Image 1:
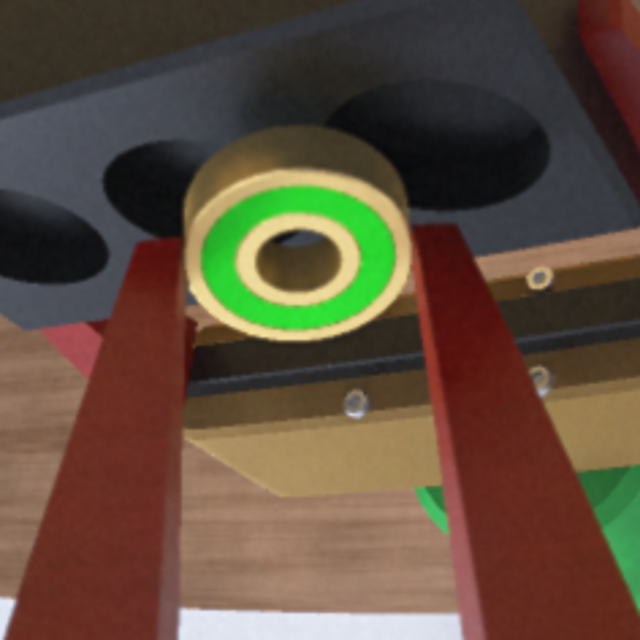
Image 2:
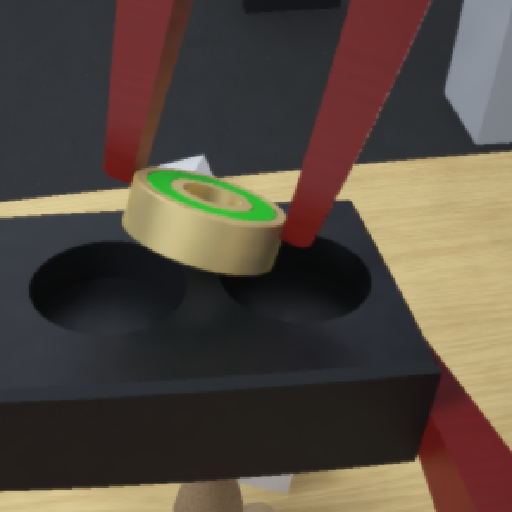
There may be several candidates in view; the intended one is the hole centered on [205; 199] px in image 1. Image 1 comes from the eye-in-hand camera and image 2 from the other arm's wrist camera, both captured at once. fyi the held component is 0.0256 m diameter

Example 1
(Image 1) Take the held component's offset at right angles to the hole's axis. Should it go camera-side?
No.
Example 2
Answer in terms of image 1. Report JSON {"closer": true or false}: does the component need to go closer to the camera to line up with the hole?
{"closer": false}
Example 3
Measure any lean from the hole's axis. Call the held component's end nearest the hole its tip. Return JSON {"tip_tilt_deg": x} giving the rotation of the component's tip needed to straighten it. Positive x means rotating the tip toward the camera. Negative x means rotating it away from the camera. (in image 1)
{"tip_tilt_deg": 20}
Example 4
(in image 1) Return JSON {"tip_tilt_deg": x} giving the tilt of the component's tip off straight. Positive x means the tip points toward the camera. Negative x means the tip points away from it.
{"tip_tilt_deg": -20}
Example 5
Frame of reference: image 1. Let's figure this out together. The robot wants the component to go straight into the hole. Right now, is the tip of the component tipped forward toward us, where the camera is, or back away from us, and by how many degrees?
Back away from us, 20 degrees.
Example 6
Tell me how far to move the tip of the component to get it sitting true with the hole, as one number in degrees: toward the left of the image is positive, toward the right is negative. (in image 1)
-6°
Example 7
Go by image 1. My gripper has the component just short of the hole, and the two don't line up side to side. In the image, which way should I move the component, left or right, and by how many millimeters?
Left, 11.0 mm
